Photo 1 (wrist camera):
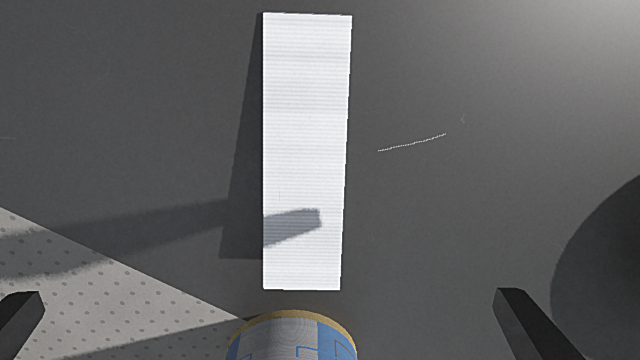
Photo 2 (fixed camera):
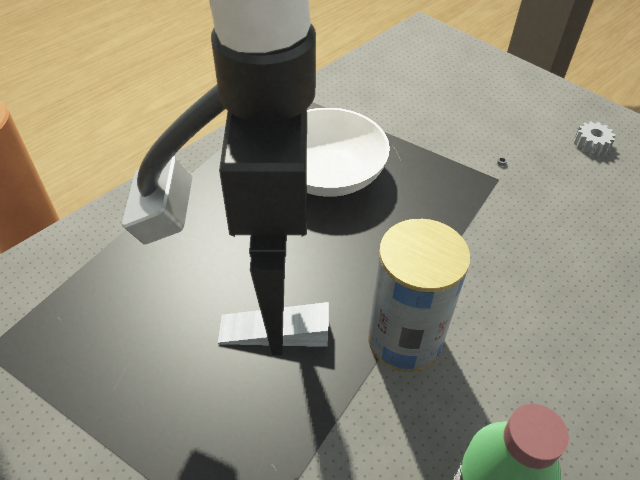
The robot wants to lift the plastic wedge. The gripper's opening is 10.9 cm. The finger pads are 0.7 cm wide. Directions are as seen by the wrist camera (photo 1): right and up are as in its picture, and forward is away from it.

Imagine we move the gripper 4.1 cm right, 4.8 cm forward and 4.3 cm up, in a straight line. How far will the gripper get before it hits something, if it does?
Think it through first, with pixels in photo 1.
Path of the gripper's tip: (270, 298) to (402, 140)
Height above the table: 7.4 cm to 1.2 cm
Nothing is in the way.
Answer: All the way
